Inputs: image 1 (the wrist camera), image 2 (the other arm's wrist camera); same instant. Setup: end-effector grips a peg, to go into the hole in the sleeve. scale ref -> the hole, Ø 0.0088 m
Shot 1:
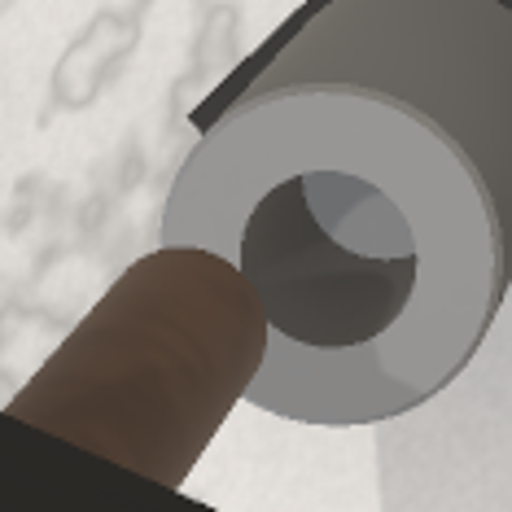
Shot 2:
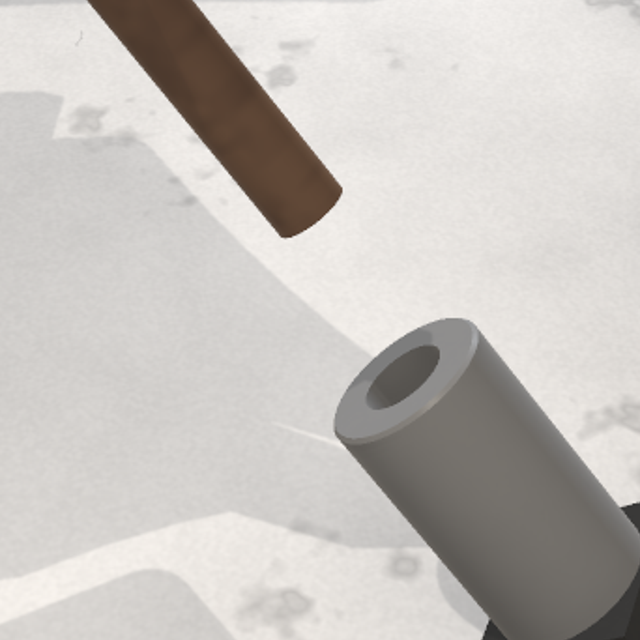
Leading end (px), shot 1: (185, 328)
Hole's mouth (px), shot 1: (328, 260)
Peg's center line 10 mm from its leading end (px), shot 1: (134, 395)
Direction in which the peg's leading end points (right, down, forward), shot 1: [0.21, -0.42, 0.88]
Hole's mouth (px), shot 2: (402, 376)
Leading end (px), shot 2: (310, 211)
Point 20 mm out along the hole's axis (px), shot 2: (276, 222)
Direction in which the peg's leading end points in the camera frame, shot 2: [0.60, 0.75, 0.29]
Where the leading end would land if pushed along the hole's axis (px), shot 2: (432, 361)
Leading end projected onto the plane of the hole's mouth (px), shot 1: (268, 221)

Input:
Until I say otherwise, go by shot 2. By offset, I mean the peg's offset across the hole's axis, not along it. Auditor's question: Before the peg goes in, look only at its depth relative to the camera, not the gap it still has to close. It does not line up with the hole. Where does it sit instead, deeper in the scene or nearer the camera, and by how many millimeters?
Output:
Nearer the camera, 2 mm

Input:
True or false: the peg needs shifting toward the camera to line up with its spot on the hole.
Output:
False

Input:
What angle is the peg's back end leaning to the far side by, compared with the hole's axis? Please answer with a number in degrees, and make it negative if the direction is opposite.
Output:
0
